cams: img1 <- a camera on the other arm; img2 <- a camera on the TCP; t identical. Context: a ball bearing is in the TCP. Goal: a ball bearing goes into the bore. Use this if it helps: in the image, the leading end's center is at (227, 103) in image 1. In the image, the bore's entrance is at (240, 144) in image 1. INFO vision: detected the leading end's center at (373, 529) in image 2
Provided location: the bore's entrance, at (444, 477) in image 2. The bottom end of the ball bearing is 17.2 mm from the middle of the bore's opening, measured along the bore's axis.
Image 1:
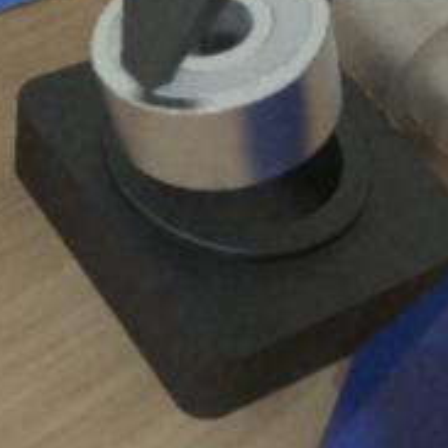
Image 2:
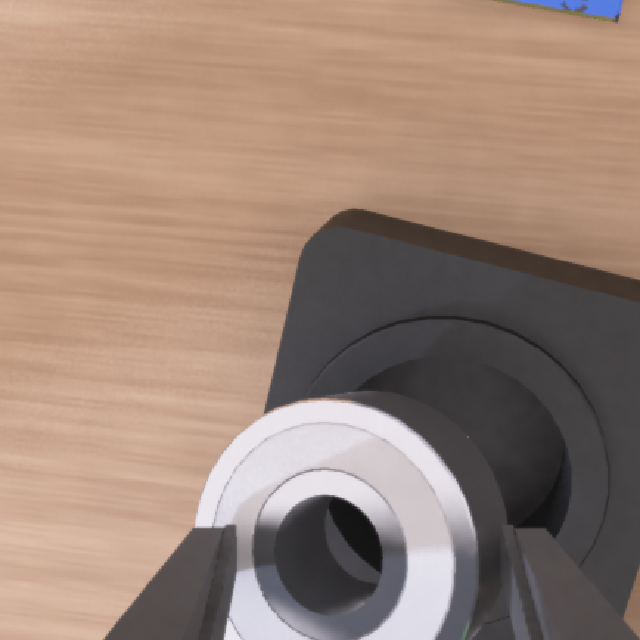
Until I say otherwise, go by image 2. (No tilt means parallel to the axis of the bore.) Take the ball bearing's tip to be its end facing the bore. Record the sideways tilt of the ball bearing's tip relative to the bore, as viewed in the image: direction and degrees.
Right, 15°

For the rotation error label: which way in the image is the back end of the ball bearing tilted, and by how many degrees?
Left, 15°

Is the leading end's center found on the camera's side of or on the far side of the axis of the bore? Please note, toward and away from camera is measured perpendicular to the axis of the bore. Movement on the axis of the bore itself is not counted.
Far side

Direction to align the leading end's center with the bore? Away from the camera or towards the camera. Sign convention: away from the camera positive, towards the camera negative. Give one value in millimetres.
-2.7

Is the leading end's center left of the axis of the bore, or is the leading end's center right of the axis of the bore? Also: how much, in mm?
9.0 mm left

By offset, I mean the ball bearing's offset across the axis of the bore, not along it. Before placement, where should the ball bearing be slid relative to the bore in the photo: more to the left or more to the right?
It should be slid more to the right.

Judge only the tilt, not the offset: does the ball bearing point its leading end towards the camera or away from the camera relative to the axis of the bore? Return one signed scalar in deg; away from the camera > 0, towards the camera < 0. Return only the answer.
+12

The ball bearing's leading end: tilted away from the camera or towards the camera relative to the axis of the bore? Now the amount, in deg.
12 deg away
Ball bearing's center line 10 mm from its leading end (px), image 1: (216, 60)
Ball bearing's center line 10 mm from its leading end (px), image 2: (348, 543)
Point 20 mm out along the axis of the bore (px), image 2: (437, 535)
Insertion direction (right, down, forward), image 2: [0.14, -0.15, 0.98]
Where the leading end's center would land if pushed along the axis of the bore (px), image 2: (385, 480)
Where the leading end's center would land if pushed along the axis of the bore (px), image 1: (211, 171)
